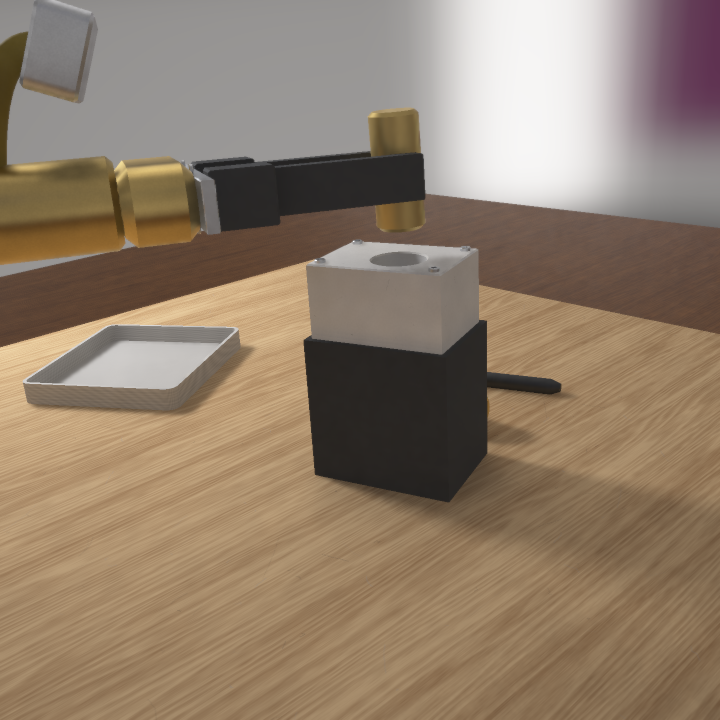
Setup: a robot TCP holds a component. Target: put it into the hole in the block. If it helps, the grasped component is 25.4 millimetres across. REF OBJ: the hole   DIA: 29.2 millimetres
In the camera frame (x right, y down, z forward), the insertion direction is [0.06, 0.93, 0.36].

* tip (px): (401, 227)
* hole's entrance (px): (398, 258)
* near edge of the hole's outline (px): (399, 265)
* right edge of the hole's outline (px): (426, 257)
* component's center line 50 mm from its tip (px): (394, 129)
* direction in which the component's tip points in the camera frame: [0.09, 0.93, 0.36]
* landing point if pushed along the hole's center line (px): (402, 256)
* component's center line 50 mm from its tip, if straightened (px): (397, 128)
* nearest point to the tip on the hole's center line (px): (397, 229)
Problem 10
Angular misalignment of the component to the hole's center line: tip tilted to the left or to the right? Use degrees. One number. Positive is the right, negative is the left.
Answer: +2
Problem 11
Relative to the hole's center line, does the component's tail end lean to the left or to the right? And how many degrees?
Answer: left, 2°
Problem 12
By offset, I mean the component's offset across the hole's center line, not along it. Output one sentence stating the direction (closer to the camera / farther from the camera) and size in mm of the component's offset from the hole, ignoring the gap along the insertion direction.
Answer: The component is 4.8 mm farther from the camera.
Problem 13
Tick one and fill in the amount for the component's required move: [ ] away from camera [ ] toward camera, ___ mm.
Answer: Toward camera, 4.8 mm
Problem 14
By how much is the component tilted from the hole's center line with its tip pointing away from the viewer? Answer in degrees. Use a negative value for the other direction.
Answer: 0
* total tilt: 2°
